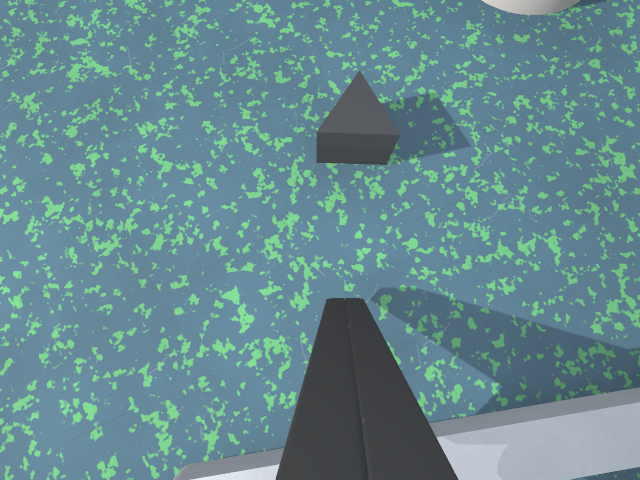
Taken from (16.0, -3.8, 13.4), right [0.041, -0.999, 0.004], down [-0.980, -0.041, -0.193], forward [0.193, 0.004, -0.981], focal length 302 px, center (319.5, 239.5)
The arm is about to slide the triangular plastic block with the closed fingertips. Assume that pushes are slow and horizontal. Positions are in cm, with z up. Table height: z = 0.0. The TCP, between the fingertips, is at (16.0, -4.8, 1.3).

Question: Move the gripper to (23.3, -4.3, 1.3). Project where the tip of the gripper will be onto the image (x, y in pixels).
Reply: (336, 131)

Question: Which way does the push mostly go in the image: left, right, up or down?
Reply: up

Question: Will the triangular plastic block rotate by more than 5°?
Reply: Yes.

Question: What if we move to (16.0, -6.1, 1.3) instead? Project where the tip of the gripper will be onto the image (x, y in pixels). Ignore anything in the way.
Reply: (376, 303)

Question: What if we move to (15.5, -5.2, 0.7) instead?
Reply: (351, 315)

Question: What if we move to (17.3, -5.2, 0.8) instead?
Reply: (352, 270)

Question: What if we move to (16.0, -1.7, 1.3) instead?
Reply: (264, 298)

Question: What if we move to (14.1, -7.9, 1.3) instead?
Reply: (425, 355)
